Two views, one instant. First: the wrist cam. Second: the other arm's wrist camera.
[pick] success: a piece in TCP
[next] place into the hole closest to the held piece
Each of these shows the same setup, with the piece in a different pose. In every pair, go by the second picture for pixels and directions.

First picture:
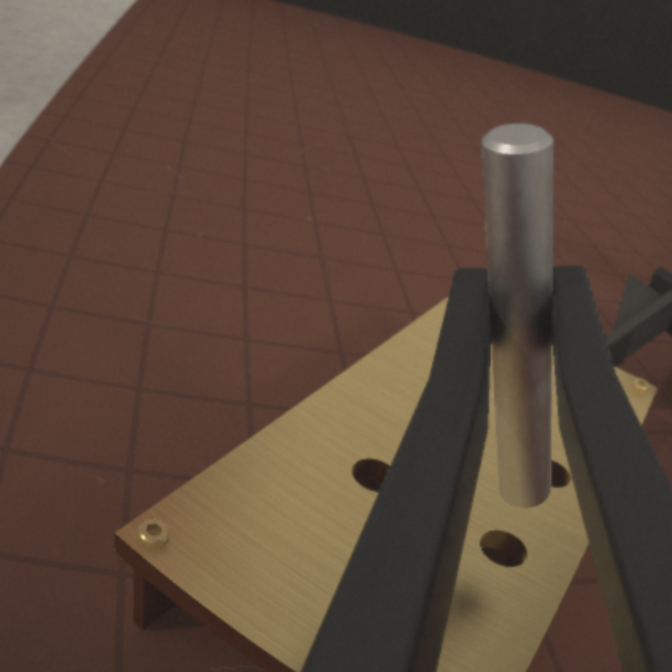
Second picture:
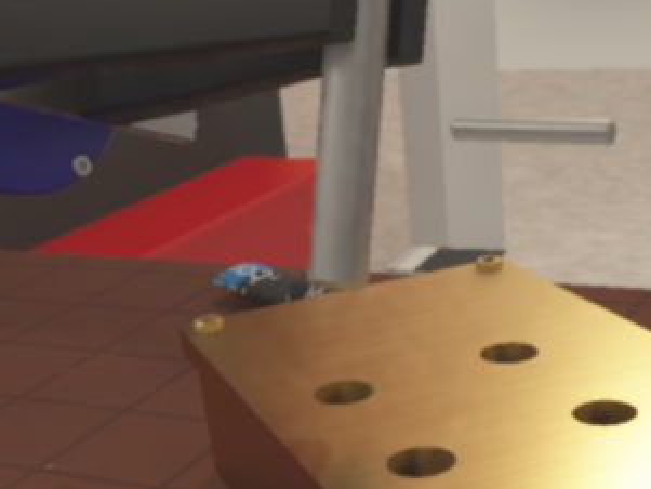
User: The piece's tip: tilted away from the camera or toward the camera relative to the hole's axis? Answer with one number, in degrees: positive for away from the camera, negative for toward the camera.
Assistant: -19
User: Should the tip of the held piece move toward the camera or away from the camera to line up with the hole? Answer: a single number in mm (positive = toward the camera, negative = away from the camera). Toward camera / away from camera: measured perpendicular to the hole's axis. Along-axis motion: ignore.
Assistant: 2
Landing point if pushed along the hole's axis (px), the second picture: (347, 388)
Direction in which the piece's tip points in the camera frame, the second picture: [-0.09, 0.99, 0.15]

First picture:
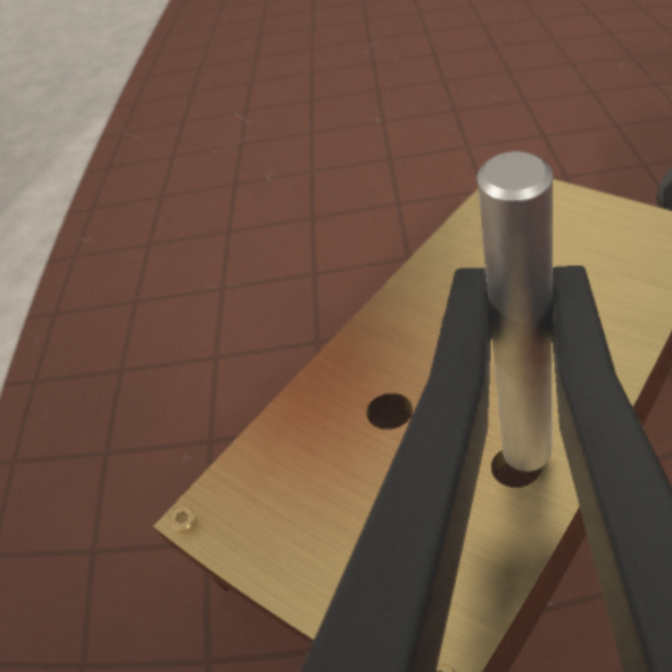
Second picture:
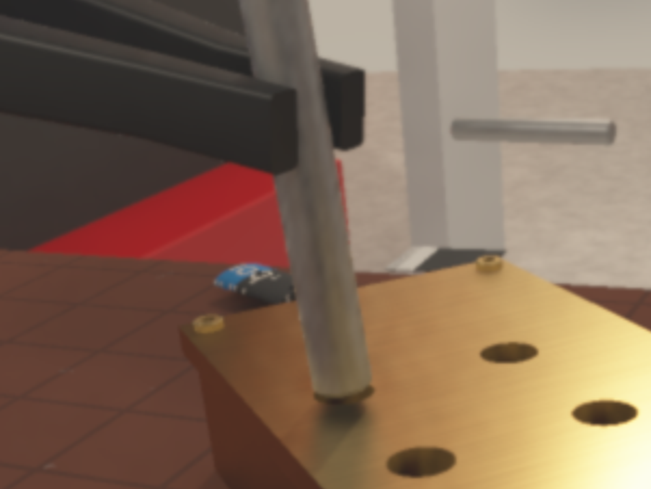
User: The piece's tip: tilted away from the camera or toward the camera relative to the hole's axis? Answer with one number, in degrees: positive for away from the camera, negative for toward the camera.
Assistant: -4
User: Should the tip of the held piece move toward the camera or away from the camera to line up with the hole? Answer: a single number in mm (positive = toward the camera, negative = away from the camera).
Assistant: -3
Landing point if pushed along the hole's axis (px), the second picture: (345, 399)
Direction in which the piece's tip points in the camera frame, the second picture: [0.15, 0.90, 0.41]
